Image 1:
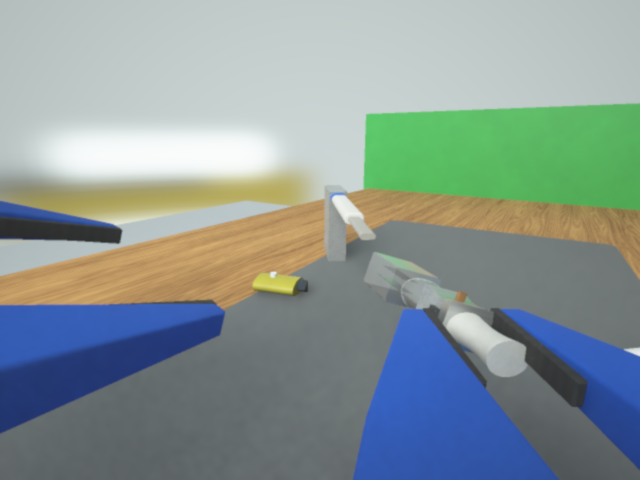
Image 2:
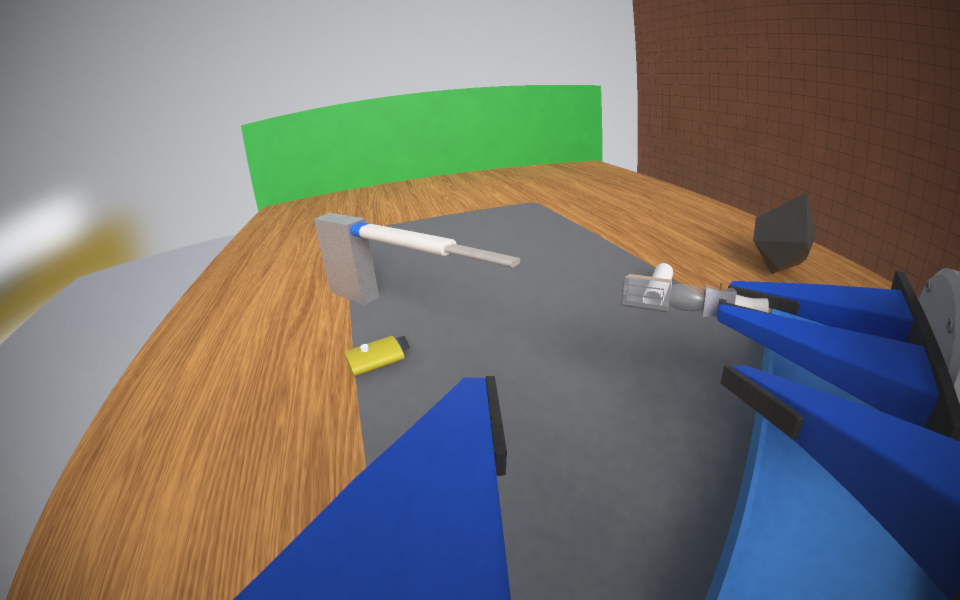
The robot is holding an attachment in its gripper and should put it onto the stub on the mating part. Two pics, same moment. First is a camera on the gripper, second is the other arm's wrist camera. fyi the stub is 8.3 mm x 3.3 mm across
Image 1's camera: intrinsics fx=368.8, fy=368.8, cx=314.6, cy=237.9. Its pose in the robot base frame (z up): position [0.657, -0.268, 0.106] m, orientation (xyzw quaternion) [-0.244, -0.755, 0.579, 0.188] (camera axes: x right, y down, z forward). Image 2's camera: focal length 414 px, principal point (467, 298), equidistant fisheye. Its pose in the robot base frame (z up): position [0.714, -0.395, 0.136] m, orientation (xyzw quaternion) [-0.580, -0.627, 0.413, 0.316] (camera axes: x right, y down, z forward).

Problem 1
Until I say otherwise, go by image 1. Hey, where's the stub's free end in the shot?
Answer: (367, 236)
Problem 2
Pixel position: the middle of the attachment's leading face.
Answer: (388, 271)
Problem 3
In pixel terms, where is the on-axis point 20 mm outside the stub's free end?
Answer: (376, 247)
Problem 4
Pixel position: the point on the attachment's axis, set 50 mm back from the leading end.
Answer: (477, 336)
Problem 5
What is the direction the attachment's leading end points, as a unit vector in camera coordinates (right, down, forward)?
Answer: [-0.23, -0.22, 0.95]
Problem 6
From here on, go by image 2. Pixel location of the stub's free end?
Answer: (515, 262)
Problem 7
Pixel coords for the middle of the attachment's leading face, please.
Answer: (625, 289)
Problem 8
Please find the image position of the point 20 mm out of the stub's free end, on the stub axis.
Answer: (551, 271)
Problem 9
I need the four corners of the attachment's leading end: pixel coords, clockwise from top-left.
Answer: (623, 276), (629, 273), (626, 300), (620, 305)
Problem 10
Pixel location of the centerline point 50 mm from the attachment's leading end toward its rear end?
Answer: (742, 305)
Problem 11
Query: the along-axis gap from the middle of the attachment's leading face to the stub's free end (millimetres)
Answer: 58.2 mm
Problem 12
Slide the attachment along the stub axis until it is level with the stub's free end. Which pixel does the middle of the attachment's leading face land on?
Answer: (510, 261)
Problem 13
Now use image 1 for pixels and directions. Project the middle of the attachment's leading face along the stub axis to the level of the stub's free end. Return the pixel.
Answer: (360, 232)
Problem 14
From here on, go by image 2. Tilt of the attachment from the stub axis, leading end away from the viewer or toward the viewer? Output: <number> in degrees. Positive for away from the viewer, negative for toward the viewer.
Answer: -8.3
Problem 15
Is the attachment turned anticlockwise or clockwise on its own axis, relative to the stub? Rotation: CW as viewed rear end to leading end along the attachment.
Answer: clockwise
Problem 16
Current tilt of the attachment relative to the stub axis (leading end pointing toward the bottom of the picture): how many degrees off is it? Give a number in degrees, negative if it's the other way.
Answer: +6.4
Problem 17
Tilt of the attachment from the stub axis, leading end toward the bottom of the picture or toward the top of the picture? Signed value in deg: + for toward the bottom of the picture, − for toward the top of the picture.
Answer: +6.4
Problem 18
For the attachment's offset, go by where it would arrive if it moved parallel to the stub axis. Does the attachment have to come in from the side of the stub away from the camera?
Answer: No
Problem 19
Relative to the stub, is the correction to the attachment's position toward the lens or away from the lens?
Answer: Away from the lens
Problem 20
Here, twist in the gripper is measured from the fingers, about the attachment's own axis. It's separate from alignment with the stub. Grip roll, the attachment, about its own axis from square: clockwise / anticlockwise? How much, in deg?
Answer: clockwise, 18.5°
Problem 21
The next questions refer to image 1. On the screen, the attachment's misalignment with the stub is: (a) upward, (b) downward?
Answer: (a) upward
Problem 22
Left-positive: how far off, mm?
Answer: 4.2 mm
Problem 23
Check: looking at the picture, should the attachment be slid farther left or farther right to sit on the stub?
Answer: Farther right
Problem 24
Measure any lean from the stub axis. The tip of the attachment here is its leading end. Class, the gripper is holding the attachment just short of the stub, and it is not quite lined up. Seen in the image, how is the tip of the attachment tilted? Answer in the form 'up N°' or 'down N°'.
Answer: down 1.9°
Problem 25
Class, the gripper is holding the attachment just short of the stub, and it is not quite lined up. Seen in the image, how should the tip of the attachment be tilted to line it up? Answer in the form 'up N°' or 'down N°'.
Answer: up 1.9°
